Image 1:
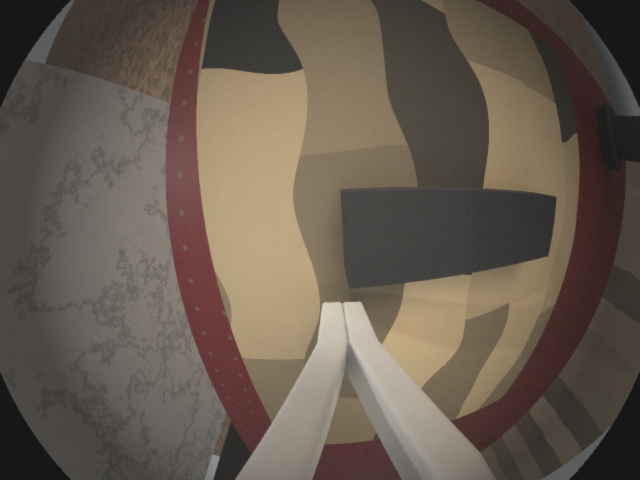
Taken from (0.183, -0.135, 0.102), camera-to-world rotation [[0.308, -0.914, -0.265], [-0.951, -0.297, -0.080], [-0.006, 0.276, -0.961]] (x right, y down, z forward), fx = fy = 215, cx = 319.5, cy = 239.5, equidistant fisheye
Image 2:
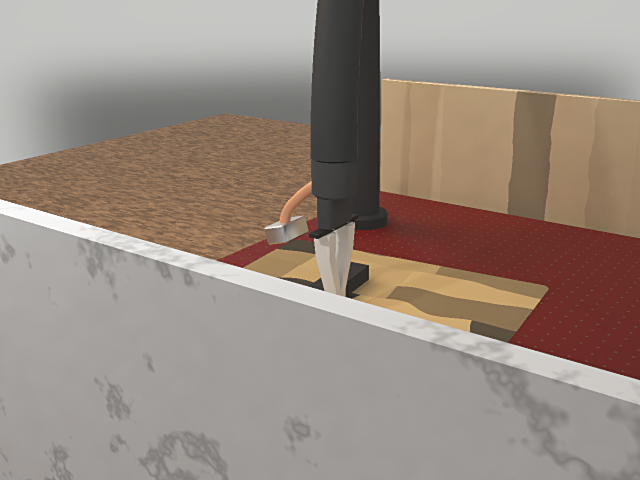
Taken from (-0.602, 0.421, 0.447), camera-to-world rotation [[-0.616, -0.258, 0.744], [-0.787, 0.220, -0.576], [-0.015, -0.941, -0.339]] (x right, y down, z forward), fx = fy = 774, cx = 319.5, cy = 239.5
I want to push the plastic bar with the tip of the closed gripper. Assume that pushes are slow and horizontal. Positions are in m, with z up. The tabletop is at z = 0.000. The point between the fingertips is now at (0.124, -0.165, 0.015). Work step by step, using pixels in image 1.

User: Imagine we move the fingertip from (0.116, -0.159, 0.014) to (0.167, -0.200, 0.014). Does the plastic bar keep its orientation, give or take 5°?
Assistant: Center of mass: (474, 227)
Path: (324, 326) to (438, 259)
Looking along the push, its line passes 0.001 m right of the center of mass.
The fingertip meets that side 61° from head-on, so it slides along it, and the force ends up left of the center of mass.
That turns it clockwise.
Answer: No.
